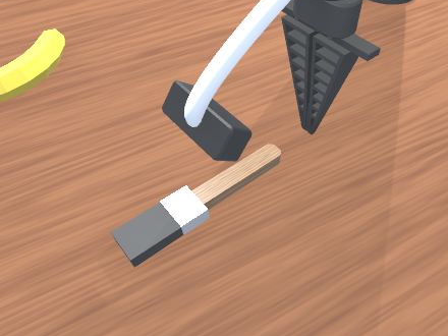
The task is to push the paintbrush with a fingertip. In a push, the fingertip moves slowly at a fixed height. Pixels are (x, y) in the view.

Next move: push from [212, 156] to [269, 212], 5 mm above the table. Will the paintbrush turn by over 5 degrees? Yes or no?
Yes
